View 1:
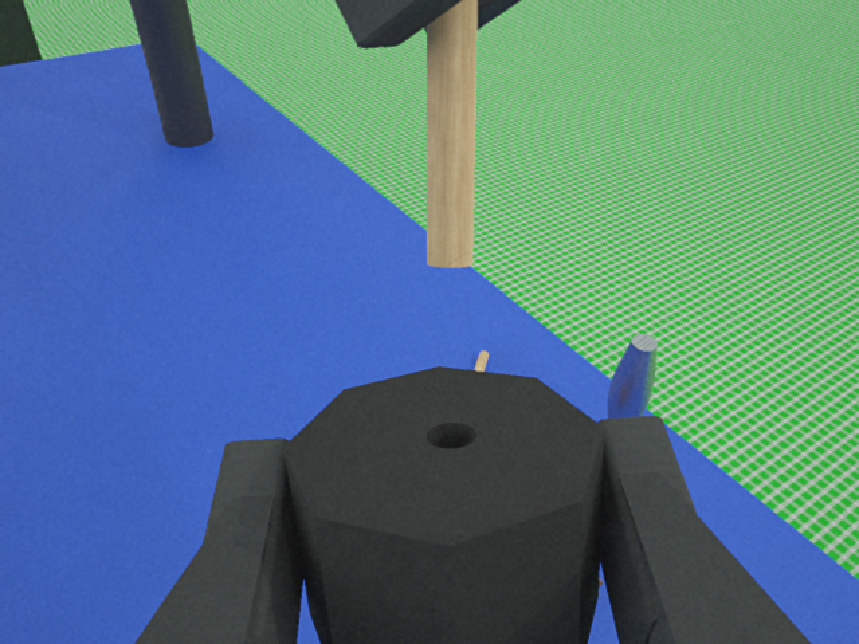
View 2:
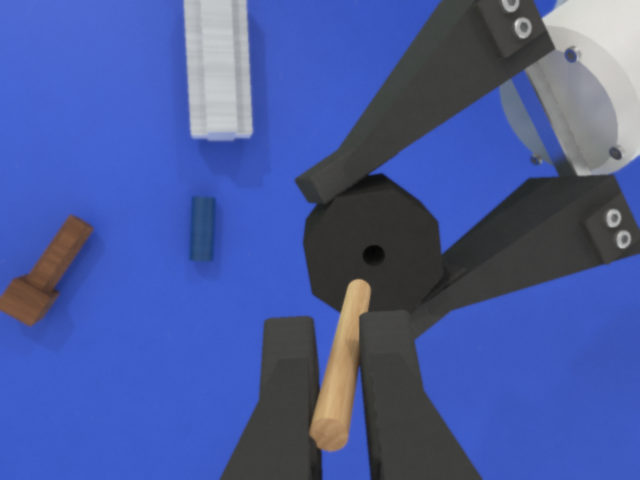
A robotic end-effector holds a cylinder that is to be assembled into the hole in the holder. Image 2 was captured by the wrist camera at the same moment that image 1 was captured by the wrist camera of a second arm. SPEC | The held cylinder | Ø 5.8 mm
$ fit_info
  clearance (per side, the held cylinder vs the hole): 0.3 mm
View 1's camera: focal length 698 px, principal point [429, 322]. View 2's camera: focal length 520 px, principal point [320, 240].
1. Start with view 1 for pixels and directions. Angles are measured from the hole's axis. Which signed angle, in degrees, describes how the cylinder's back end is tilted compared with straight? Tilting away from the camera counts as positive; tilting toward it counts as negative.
+8°

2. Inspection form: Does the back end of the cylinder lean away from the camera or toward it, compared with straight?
The back end leans 8° away from the camera.

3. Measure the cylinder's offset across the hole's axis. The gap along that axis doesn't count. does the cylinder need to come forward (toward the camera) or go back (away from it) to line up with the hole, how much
forward, 6.0 mm

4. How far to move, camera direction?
6.0 mm toward the camera.

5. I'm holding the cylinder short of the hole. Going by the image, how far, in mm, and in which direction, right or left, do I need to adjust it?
1.0 mm, left

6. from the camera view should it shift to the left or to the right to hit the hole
to the left

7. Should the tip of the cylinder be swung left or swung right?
It should be swung right.

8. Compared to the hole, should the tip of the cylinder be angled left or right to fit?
Right.

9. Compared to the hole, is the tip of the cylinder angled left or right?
Left.
